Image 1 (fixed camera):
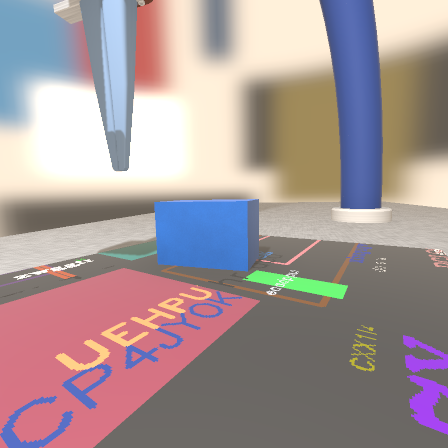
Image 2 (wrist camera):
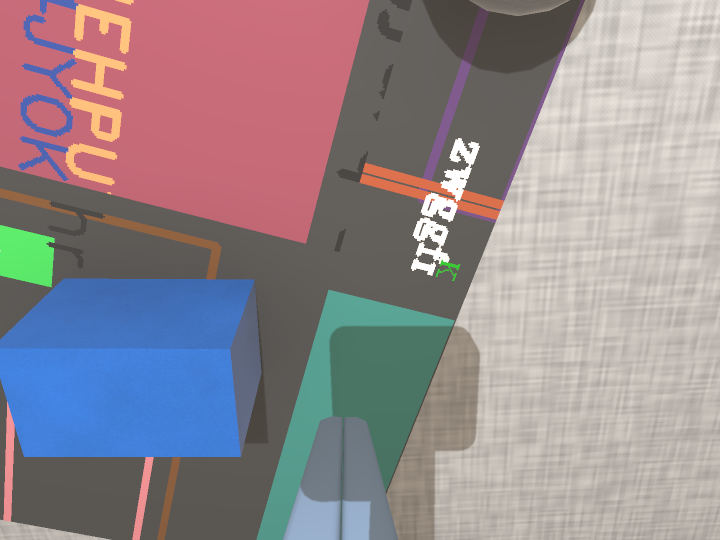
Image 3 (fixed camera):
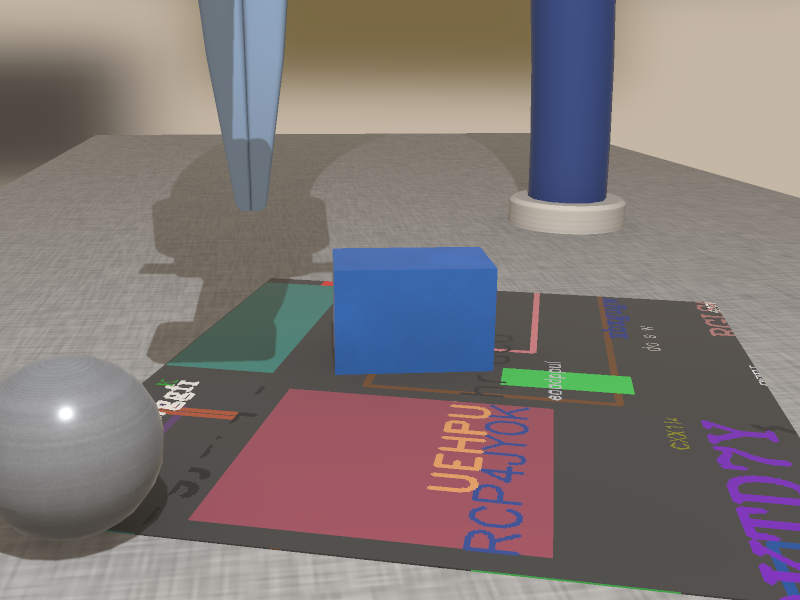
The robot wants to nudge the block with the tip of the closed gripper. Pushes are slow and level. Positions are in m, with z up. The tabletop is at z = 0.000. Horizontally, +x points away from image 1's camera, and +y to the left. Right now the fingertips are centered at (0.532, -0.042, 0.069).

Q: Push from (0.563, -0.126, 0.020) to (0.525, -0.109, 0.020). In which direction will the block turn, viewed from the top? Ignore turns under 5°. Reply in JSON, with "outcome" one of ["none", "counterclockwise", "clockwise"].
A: {"outcome": "none"}
